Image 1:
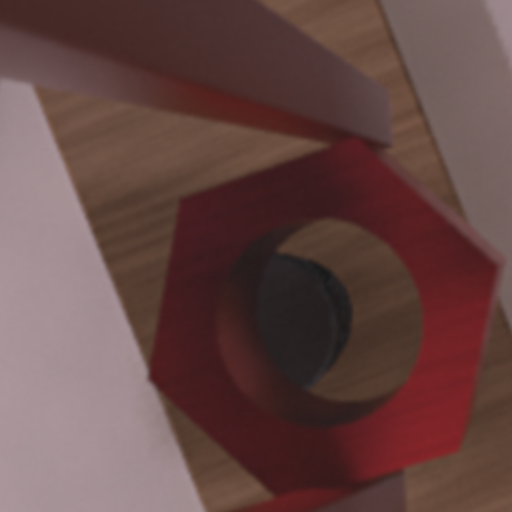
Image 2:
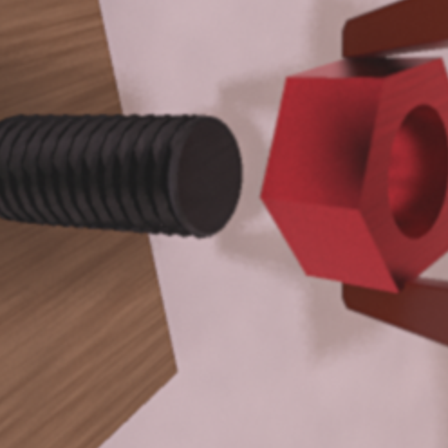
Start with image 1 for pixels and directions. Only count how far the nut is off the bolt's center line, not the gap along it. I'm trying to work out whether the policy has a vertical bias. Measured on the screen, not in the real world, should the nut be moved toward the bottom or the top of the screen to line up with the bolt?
Bottom

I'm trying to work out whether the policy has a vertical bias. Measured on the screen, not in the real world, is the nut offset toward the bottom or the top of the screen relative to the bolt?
Top

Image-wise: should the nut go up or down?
Down

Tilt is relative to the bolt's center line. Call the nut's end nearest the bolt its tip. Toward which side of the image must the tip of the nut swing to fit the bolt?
Left

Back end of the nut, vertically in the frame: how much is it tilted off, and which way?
3°, down

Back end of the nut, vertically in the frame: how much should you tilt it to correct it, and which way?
3°, up

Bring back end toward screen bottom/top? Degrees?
Toward screen top, 3°

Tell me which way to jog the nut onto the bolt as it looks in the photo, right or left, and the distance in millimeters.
Left, 11.6 millimeters

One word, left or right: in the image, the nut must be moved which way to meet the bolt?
left
